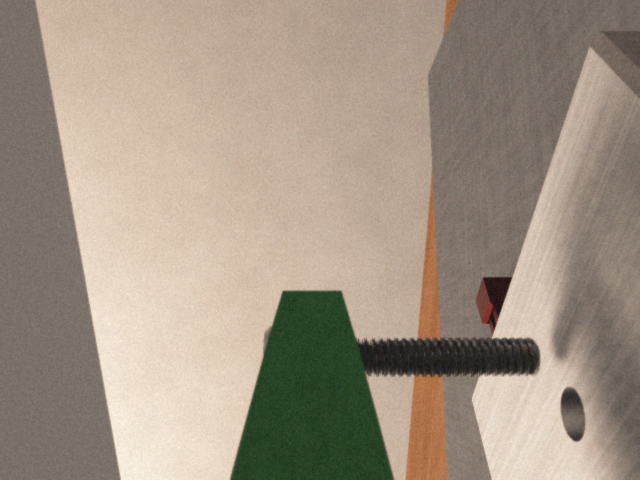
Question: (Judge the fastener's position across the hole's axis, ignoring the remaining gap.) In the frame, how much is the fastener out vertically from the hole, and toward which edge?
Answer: 8.0 mm, toward the top edge

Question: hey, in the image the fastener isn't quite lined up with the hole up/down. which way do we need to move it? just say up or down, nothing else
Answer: down

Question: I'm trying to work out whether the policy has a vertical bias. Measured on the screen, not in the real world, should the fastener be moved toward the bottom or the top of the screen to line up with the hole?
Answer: Bottom

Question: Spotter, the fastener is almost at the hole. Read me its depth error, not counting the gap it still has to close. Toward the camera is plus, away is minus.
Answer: -3.4 mm

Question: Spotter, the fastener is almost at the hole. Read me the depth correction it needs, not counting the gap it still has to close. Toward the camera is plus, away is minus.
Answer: +3.4 mm

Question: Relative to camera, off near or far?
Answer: Far
